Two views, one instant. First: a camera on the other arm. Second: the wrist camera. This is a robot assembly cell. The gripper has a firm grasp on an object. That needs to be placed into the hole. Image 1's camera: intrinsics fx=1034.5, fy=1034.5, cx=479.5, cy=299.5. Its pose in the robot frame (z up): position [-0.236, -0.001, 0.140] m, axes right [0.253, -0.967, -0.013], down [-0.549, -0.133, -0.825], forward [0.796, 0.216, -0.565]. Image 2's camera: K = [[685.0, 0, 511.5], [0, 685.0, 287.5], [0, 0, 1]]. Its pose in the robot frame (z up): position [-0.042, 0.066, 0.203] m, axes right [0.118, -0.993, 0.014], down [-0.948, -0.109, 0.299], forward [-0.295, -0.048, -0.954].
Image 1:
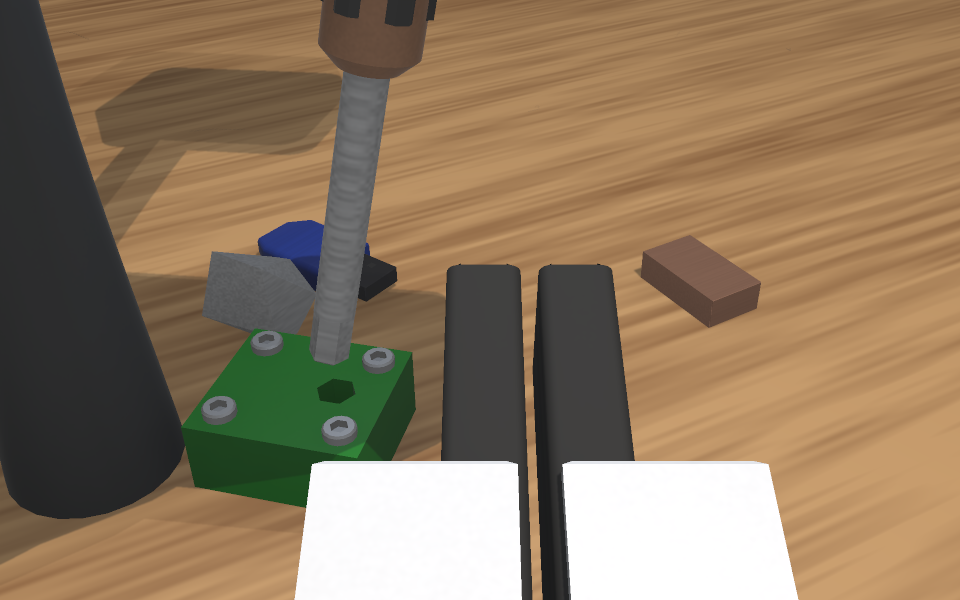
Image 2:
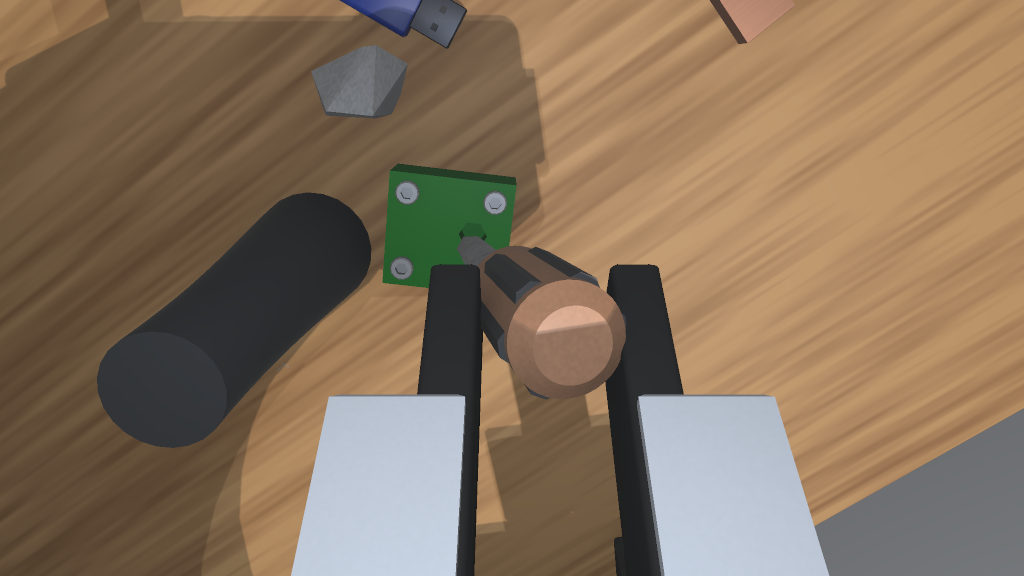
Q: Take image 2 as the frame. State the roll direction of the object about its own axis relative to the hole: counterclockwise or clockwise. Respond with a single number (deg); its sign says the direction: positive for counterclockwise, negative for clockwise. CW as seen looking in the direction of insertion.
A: 7
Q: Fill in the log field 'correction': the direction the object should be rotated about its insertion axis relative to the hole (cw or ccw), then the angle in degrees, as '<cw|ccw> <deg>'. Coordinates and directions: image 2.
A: cw 7
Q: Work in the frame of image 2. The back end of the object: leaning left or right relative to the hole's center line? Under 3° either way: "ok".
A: Right
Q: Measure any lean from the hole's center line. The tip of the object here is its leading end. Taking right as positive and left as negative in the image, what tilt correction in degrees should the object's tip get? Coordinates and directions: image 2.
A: 11°
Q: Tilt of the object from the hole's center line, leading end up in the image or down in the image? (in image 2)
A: Down
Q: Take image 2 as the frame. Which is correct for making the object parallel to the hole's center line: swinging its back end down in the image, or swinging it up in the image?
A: Down
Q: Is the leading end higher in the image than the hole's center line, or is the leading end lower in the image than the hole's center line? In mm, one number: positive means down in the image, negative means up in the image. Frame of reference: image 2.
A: 1.4
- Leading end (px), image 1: (328,355)
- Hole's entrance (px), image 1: (336,391)
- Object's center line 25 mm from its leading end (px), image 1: (344,242)
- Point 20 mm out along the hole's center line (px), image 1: (326,309)
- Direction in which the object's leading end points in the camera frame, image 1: [-0.18, 0.85, 0.49]
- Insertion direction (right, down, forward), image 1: [0.01, 0.82, 0.57]
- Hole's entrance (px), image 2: (472,235)
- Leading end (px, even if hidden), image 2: (470,248)
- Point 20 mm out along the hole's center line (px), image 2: (469,252)
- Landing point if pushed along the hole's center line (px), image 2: (472,240)
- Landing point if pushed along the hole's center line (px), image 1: (333,395)
